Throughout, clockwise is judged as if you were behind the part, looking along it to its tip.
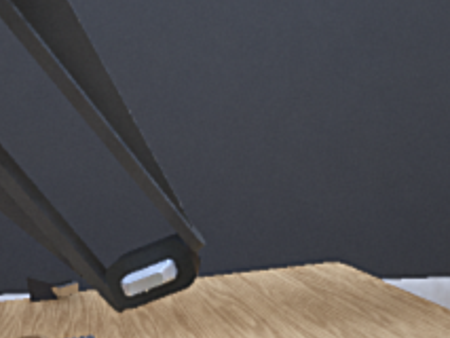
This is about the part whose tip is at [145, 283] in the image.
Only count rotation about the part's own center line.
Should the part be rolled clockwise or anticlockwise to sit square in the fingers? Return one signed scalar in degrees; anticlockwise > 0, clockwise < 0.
-17.8
